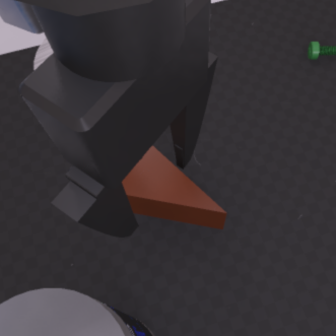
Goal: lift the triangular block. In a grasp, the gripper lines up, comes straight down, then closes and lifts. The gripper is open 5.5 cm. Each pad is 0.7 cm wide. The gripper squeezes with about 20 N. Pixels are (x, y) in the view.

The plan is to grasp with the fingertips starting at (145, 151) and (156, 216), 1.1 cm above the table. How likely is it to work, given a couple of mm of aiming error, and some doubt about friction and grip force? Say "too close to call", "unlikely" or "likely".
too close to call
